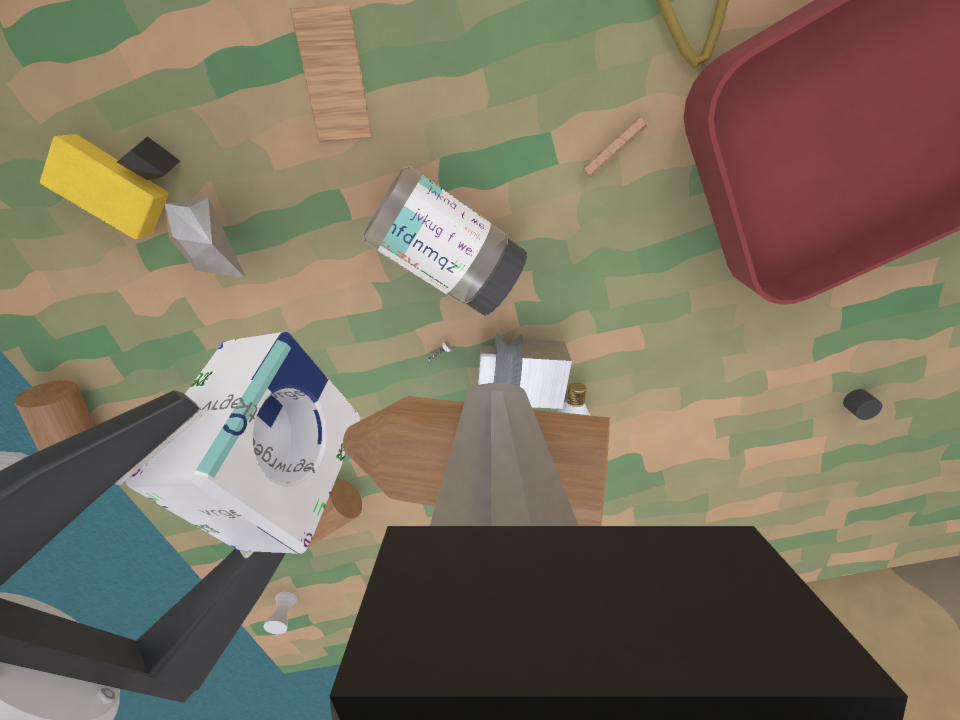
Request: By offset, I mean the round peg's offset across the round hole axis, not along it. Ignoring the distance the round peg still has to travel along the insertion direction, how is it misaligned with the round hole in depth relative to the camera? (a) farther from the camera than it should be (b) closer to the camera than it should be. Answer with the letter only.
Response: b

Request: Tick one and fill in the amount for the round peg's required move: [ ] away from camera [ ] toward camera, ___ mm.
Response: Away from camera, 6.1 mm

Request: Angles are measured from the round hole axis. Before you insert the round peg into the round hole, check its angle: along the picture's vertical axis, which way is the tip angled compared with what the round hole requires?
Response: Up

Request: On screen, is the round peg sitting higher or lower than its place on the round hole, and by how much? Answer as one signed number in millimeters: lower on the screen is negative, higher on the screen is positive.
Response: -2.5 mm

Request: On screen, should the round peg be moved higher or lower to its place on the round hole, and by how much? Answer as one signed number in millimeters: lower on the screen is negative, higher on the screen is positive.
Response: +2.5 mm

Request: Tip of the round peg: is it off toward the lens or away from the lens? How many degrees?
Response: Toward the lens, 5°

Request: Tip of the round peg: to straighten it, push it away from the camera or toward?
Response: Away
